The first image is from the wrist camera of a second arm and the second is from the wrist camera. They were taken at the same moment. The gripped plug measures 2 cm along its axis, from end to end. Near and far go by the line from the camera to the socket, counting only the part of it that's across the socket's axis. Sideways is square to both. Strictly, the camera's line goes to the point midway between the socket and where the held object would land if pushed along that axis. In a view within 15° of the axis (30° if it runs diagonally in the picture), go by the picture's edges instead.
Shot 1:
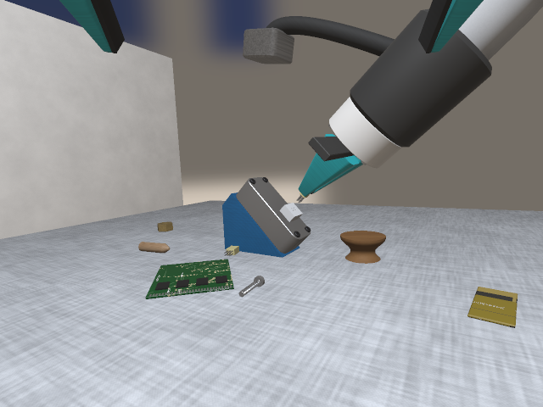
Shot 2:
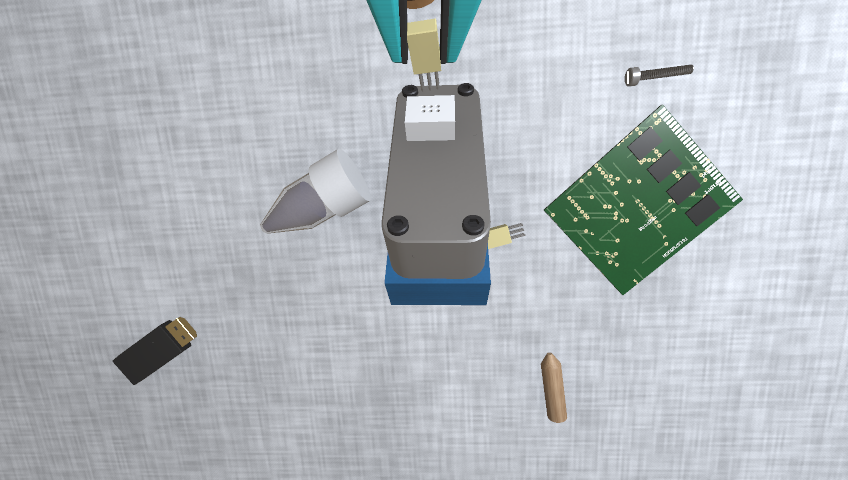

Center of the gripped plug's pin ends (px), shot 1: (298, 201)
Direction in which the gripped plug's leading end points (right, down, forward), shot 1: [-0.57, 0.73, 0.37]
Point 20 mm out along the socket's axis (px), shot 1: (307, 195)
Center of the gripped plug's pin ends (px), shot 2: (430, 86)
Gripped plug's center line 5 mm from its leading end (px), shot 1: (301, 197)
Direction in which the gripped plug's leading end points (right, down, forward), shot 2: [0.14, 0.49, 0.86]
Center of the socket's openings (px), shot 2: (430, 108)
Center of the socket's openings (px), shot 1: (293, 209)
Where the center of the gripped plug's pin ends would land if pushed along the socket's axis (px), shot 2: (431, 111)
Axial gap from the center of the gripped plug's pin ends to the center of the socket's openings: 10 mm
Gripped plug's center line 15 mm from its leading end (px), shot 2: (423, 43)
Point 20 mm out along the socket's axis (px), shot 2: (427, 53)
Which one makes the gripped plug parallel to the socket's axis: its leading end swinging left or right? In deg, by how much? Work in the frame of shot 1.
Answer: 3° left
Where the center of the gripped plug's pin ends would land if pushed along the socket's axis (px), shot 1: (292, 208)
